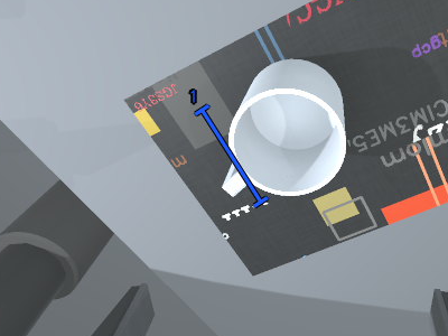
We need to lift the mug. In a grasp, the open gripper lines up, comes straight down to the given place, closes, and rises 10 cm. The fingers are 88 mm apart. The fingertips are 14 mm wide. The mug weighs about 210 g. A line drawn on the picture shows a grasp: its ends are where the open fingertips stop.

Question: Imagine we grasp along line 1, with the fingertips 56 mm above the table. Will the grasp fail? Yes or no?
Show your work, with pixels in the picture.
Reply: Open fingertips: (202, 110) and (260, 201)
Way in: clear.
The fingers overlap it by 12 mm from their tips.
Width at the pads: 12 mm
Once gripped, the pads press on it head-on.
Weight: about 210 g
Center of mass: (287, 126), 48 mm horizontally from the middle of where it's gripped
The pads can hold that.
Answer: No
